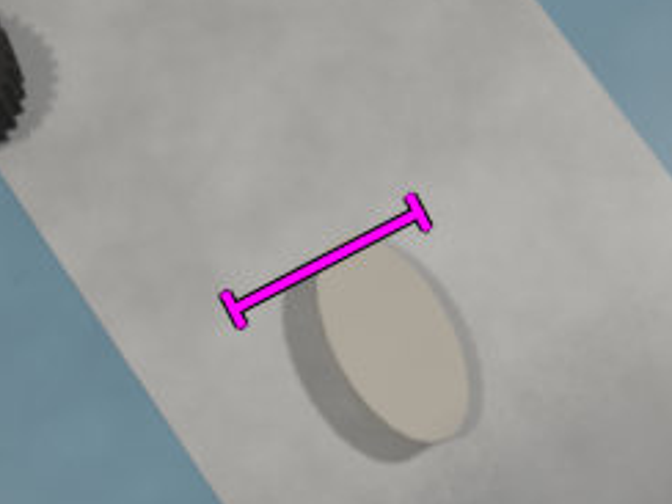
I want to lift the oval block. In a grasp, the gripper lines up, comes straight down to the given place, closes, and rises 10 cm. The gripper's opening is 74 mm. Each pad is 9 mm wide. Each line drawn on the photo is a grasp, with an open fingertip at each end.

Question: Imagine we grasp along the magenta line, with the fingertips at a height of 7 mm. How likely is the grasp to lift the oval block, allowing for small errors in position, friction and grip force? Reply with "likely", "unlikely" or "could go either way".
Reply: unlikely
